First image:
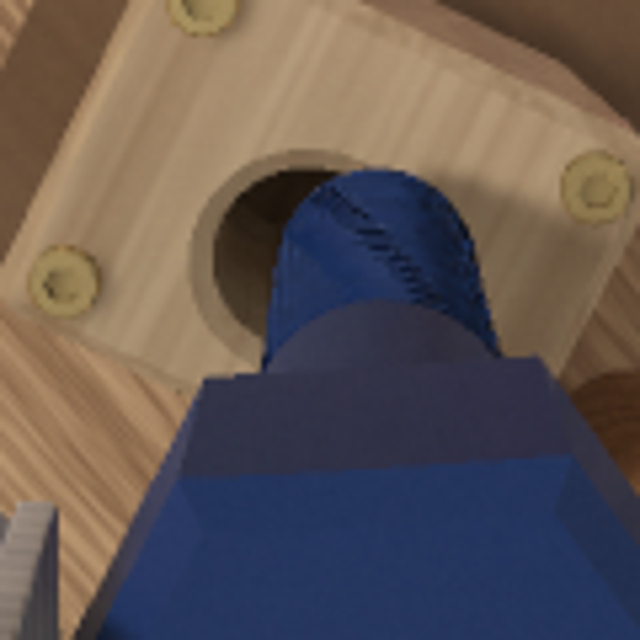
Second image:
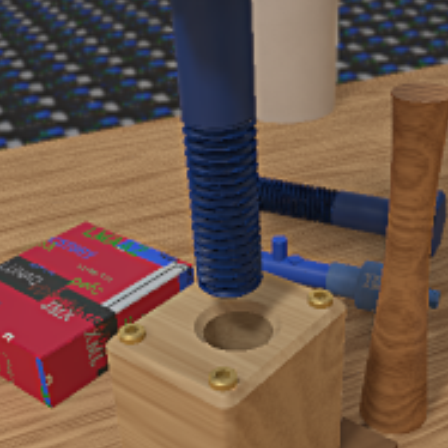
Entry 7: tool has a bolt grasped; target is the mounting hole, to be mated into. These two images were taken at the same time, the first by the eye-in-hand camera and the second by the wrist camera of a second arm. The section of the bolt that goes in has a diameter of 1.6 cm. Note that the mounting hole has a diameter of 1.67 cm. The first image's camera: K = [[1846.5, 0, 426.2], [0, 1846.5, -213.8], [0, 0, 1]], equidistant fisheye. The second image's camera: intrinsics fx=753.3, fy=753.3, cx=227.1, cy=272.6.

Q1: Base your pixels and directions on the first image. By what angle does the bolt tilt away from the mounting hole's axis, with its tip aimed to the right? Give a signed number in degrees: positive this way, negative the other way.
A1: 3
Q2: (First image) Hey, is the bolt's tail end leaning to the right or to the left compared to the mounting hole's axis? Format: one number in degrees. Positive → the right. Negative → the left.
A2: -3
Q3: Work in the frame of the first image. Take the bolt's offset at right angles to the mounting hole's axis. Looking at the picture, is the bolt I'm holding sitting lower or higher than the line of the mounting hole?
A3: higher
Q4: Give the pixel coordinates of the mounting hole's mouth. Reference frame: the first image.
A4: [308, 265]
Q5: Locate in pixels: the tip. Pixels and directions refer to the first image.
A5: [377, 258]
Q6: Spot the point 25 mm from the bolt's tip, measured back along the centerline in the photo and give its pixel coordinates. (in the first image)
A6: [380, 345]
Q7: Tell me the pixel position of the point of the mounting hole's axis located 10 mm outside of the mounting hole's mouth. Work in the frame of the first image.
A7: [310, 295]
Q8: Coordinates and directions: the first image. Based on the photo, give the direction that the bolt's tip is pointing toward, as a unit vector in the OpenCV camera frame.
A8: [-0.04, 0.01, 1.00]
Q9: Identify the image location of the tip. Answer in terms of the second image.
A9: [229, 280]
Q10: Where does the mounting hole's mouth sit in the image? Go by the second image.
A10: [237, 324]
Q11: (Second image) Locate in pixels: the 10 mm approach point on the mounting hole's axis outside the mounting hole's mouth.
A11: [236, 288]
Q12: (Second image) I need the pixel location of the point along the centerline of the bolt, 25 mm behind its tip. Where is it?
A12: [223, 186]
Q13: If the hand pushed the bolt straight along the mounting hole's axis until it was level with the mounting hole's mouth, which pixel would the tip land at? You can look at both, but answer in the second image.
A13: [231, 310]
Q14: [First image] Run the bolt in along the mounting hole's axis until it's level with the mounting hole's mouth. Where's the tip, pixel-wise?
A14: [371, 234]
